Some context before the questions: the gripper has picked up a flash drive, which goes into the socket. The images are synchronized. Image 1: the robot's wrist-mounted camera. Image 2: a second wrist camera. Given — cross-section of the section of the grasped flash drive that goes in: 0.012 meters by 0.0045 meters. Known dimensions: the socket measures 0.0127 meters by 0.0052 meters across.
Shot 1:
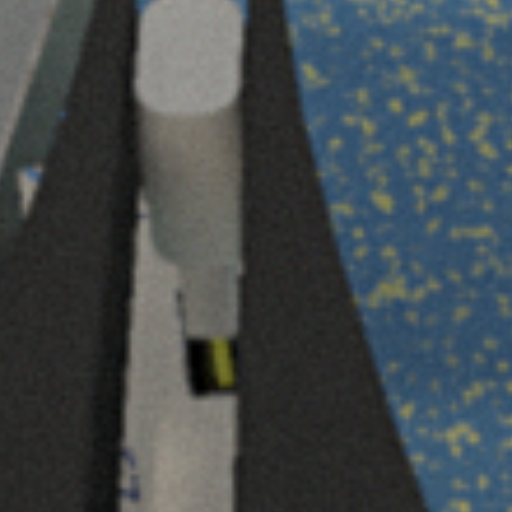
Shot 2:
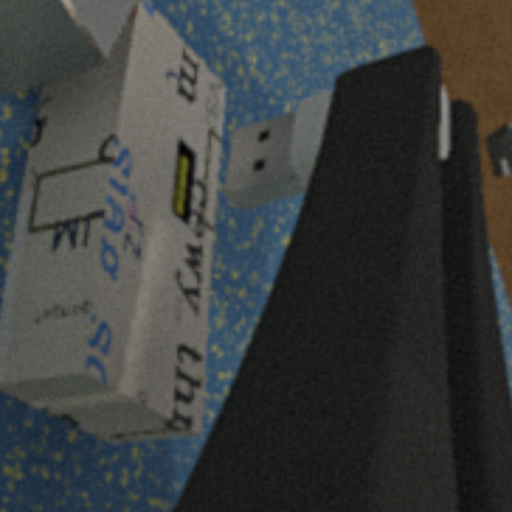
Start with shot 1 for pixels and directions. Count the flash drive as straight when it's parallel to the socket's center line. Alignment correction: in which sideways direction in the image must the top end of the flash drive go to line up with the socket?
Right

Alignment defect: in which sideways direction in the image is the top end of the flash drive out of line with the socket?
Left

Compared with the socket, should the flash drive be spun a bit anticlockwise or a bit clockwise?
anticlockwise

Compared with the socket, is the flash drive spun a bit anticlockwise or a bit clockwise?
clockwise

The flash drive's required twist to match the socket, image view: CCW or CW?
CCW
